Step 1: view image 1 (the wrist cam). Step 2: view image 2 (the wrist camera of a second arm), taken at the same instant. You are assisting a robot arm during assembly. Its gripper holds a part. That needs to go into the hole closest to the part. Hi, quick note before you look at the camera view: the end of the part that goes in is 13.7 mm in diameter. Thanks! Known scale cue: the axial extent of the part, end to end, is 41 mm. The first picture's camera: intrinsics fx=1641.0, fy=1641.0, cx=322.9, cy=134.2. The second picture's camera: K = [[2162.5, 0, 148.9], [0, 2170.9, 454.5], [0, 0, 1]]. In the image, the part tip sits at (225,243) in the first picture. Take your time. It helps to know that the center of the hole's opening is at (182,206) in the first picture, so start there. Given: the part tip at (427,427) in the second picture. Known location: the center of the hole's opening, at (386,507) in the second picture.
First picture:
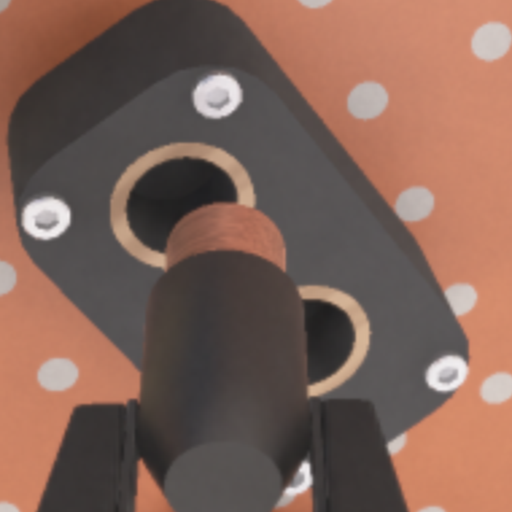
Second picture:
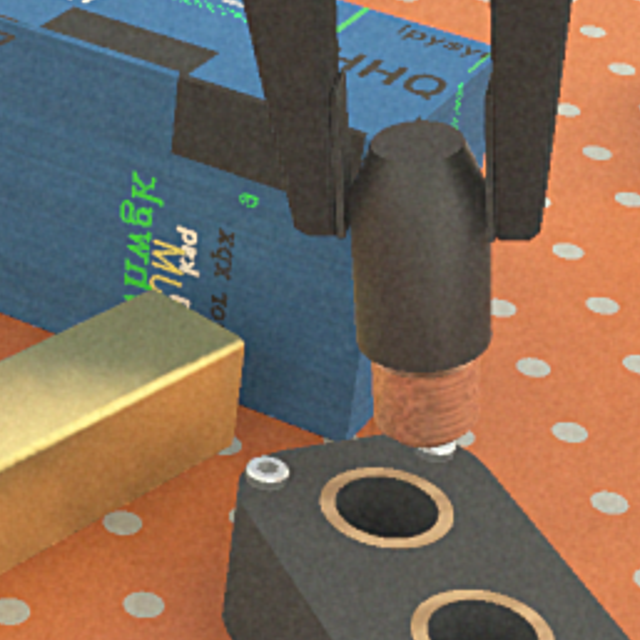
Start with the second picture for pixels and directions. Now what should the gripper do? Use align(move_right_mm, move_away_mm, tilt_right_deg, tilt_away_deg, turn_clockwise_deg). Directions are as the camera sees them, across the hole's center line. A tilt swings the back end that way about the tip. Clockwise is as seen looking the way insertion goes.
align(-3.4, -1.8, 10, 2, 0)
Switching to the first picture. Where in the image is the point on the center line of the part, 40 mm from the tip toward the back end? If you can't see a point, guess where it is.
(223,477)
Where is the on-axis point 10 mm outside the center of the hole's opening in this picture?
(195,249)
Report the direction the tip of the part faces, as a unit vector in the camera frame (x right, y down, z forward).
[-0.05, -0.50, 0.86]
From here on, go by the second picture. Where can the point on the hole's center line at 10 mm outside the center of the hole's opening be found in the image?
(397,445)
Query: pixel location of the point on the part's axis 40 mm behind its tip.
(417,151)
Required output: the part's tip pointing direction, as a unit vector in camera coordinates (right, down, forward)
[0.10, 0.82, 0.57]
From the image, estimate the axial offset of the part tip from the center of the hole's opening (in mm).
12.4 mm
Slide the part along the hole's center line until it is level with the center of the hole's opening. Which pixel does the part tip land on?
(413,504)
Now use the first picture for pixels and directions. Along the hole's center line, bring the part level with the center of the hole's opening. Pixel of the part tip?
(209,190)
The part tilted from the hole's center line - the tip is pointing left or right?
right
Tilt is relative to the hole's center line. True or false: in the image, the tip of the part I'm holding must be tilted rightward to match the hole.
False
